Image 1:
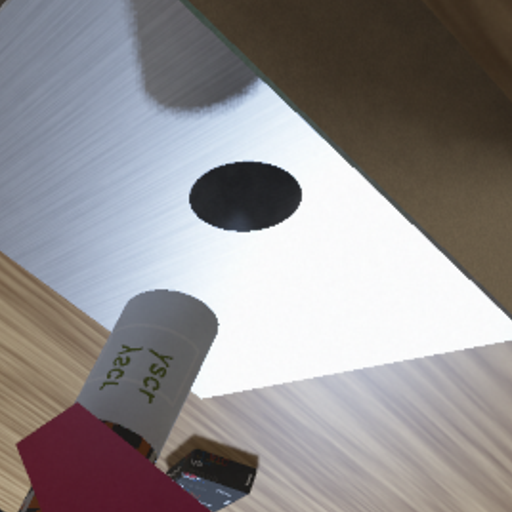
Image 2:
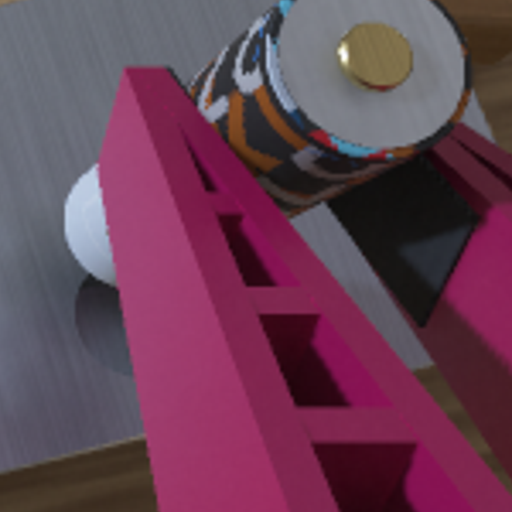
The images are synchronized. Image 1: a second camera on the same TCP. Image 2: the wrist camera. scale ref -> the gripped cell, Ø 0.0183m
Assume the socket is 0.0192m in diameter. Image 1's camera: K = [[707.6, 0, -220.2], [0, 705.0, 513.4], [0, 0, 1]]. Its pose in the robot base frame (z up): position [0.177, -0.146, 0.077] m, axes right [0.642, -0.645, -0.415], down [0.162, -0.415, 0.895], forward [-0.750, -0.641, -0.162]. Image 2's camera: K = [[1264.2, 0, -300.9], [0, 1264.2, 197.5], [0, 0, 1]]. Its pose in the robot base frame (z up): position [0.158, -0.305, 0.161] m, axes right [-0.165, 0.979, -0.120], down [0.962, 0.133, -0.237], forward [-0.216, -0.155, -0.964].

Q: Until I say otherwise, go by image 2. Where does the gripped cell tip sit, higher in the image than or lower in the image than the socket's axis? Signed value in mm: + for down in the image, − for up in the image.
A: -9

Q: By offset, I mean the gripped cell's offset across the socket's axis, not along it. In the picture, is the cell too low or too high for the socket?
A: It's too high in the picture.
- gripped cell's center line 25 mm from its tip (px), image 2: (198, 177)

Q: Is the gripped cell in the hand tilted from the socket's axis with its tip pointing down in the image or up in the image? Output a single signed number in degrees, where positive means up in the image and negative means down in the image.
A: -0.4

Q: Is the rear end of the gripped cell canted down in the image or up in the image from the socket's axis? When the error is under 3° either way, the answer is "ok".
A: ok
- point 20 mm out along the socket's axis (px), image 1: (210, 284)
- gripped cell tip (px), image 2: (129, 224)
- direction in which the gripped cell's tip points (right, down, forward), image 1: [0.51, -0.84, 0.22]
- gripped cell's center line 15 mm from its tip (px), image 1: (141, 377)

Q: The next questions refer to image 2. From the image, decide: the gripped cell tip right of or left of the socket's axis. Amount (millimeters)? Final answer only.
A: 5 mm left

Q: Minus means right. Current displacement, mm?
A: 5 mm
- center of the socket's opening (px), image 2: (138, 315)
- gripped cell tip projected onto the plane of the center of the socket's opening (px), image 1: (205, 227)
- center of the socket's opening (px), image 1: (243, 198)
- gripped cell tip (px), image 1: (170, 319)
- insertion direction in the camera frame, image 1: [0.42, -0.90, 0.16]

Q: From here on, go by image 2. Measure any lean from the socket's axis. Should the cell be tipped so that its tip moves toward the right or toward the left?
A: Its tip should move toward the right.

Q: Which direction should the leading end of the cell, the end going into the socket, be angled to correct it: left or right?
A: right
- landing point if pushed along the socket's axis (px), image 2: (98, 256)
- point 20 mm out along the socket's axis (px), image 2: (169, 293)

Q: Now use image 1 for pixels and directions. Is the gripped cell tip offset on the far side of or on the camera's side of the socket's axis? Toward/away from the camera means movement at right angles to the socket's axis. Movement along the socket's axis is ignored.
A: far side

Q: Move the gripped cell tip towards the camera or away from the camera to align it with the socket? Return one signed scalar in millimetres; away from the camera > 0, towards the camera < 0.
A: -10

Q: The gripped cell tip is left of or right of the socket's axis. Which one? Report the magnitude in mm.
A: 5 mm left

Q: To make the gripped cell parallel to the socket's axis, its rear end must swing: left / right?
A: right

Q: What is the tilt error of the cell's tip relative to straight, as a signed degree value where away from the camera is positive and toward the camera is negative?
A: +5.4°

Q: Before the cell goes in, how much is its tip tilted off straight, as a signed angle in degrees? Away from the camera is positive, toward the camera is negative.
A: +5.4°
